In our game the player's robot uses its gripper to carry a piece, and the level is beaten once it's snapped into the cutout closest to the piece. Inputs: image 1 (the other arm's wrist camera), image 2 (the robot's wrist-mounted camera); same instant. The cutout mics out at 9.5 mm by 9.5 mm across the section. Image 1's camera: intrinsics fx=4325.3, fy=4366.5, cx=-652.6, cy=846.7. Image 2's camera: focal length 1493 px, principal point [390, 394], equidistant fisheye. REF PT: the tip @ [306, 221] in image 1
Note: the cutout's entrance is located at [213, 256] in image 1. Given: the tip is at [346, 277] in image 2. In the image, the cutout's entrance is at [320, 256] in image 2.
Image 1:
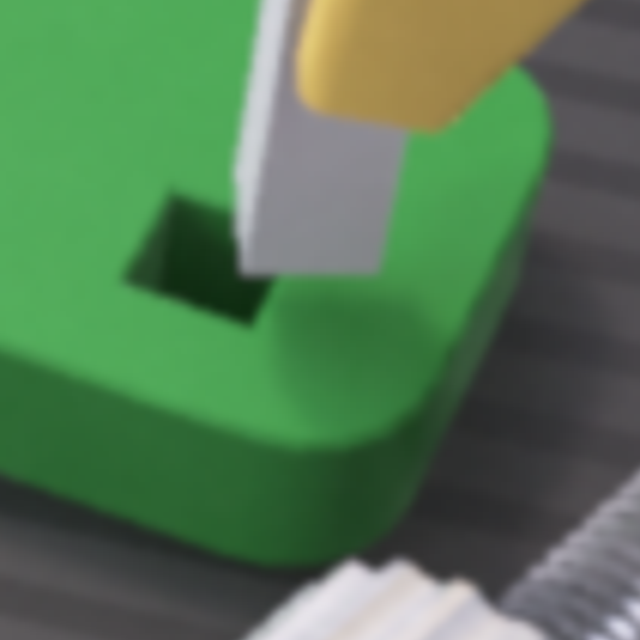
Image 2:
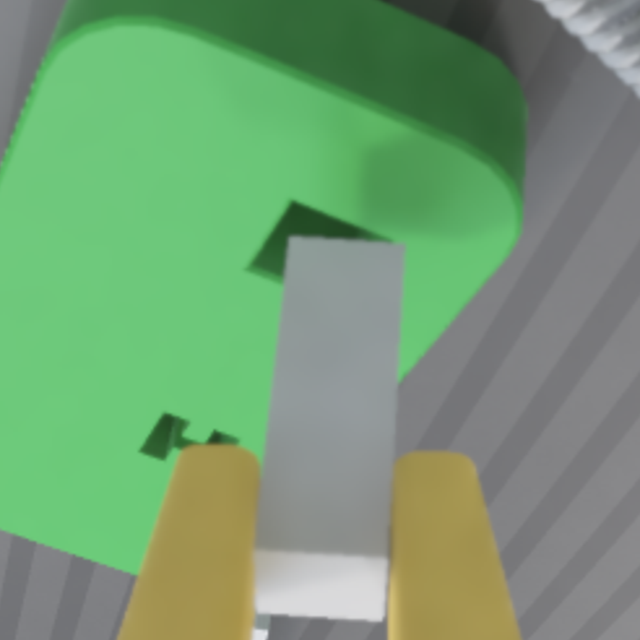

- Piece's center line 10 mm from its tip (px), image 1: [325, 121]
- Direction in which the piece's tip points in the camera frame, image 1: [0.06, 0.53, 0.84]
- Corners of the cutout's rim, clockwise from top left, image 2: [291, 203], [393, 244], [346, 306], [249, 268]
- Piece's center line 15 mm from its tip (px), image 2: [333, 432]
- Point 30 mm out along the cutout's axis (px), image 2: [270, 557]
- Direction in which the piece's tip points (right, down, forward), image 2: [0.05, -0.81, 0.59]
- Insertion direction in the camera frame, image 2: [0.09, -0.79, 0.60]
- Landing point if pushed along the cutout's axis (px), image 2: [355, 217]
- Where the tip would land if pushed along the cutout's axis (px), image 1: [292, 289]
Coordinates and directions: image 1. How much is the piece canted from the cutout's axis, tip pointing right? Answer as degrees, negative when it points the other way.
+1
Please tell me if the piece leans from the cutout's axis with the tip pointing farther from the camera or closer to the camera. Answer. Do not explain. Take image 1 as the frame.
Farther
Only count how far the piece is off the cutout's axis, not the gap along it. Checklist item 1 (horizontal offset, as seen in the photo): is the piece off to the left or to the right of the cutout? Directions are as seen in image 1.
Right
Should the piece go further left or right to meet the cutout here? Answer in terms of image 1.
left
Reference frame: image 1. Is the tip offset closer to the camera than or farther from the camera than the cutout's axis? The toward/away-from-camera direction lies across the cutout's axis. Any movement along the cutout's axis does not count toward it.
Closer
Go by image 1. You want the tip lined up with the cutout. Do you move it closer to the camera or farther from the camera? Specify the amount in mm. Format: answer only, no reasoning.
2 mm farther
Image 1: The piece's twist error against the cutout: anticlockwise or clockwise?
The twist error is anticlockwise.
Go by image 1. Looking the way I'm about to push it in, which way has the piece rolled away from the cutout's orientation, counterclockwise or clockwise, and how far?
Counterclockwise, 24°.
